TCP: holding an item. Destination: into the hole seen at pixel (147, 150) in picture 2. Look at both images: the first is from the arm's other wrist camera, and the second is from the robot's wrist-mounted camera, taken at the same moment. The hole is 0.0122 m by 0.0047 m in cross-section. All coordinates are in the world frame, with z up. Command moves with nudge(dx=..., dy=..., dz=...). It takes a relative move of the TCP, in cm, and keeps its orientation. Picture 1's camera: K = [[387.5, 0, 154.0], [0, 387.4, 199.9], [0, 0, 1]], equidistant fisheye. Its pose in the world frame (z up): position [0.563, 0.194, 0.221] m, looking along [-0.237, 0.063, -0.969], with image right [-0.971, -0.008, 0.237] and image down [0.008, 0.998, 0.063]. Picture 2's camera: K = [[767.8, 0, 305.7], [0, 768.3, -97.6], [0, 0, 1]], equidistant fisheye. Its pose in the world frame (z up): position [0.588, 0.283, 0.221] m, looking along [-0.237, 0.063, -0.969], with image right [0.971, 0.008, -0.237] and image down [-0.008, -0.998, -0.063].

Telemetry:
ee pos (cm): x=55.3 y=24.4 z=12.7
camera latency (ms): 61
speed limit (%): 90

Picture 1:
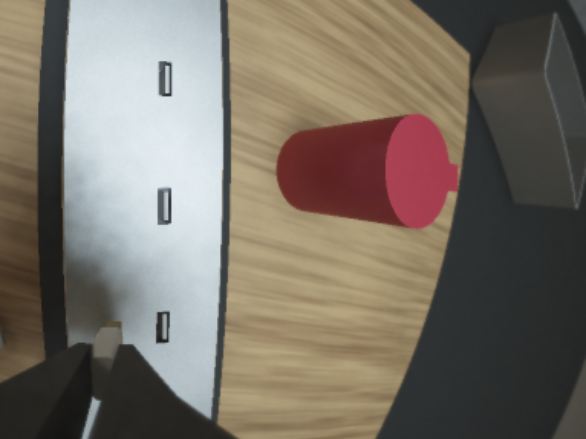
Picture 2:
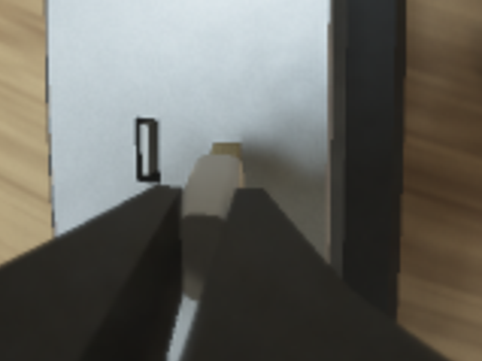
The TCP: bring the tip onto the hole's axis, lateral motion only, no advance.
nudge(dx=-1.8, dy=0.1, dz=0.0)
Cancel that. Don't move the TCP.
nudge(dx=0.0, dy=0.0, dz=0.0)
